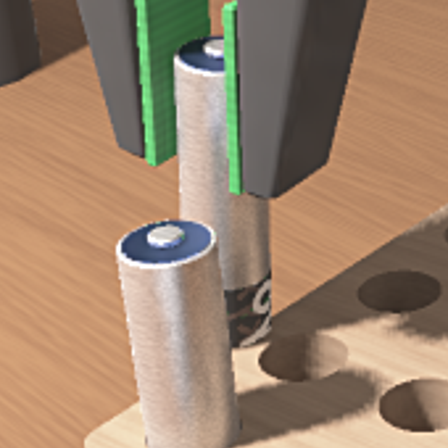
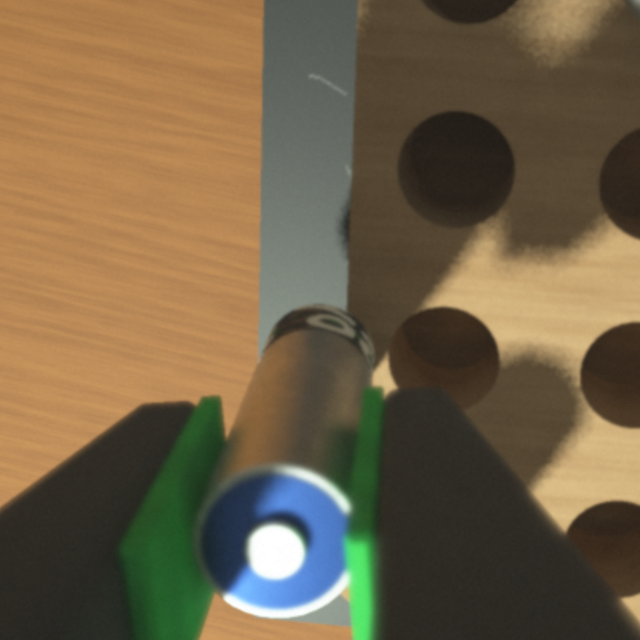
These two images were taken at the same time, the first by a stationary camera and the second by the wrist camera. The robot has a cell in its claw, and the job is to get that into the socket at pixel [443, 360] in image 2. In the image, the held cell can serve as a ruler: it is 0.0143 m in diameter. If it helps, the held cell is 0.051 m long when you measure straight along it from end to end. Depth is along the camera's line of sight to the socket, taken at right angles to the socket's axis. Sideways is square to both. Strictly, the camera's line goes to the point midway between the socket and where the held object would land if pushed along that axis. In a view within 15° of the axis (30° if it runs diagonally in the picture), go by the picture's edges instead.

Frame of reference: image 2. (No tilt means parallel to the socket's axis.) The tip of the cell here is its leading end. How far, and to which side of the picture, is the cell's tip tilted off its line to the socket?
5.8° to the left
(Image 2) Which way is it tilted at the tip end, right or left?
left
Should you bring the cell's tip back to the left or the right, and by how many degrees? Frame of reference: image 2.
The right, 5.8°
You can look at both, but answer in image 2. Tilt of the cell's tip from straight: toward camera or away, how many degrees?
Away, 2.3°
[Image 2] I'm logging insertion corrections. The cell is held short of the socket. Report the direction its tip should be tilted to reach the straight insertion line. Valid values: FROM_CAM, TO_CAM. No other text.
TO_CAM
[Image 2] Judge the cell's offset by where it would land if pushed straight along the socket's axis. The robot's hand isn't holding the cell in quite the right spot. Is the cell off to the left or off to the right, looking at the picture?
It's off to the left.
